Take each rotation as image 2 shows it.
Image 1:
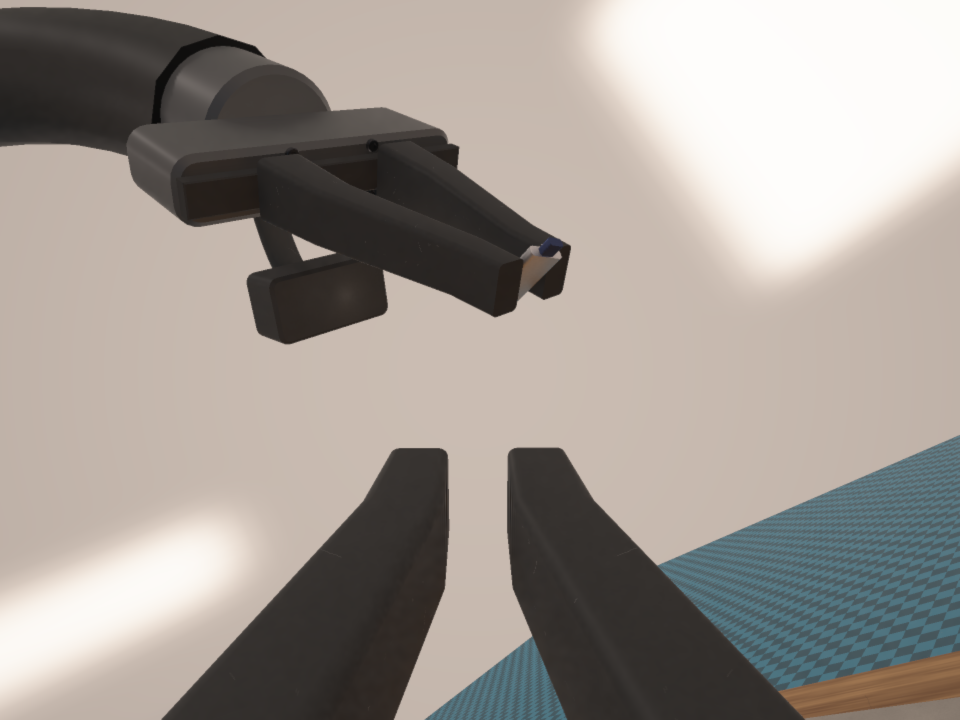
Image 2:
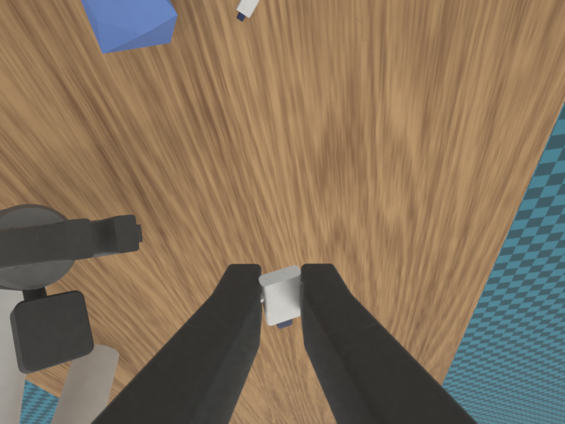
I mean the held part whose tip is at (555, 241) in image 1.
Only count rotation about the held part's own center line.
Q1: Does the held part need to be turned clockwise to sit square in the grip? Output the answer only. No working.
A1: Yes
